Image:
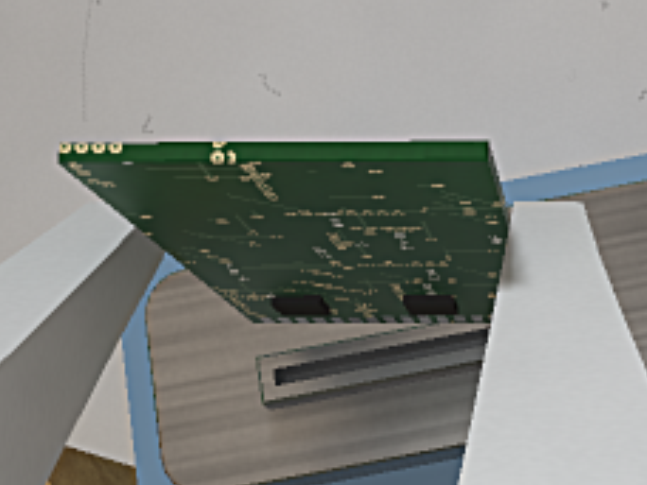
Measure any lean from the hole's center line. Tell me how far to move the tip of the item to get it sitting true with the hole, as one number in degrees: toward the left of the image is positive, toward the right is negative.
-2.0°

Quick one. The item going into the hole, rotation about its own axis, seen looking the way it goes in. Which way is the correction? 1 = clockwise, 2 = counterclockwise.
2

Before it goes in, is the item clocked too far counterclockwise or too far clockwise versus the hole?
clockwise

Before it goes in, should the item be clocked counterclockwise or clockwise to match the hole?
counterclockwise

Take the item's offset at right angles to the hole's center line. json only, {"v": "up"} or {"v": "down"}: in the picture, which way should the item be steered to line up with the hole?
{"v": "down"}

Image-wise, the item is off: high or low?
High
